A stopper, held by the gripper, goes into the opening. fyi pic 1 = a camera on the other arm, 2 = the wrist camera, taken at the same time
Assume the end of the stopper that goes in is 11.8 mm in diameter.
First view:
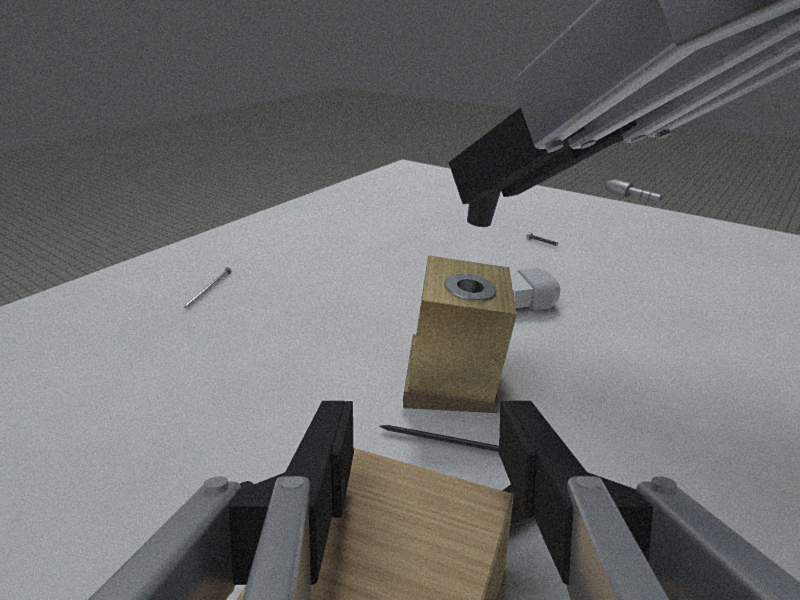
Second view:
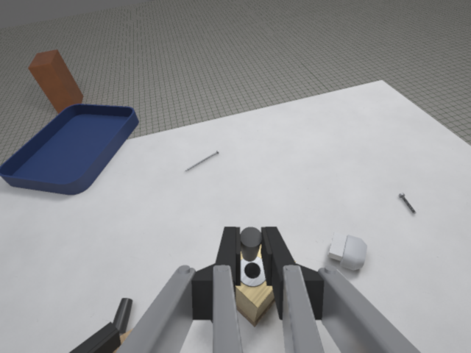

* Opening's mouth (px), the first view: (470, 285)
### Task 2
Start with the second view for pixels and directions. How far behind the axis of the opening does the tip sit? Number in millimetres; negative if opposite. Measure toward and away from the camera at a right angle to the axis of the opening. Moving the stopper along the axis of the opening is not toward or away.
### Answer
-0.8
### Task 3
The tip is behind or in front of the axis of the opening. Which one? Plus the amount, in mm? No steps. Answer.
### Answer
0.8 mm in front
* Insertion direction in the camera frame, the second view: [0.00, 0.62, 0.79]
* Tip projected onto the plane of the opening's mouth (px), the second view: (248, 270)
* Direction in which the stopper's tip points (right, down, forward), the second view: [0.00, 0.62, 0.79]
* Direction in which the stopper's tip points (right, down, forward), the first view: [-0.11, 0.86, 0.50]
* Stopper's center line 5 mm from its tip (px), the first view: (481, 210)
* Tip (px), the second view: (249, 254)
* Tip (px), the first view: (478, 222)
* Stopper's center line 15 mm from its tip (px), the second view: (250, 244)
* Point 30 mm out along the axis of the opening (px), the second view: (254, 253)
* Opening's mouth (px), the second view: (252, 270)
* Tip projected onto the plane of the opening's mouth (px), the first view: (465, 287)
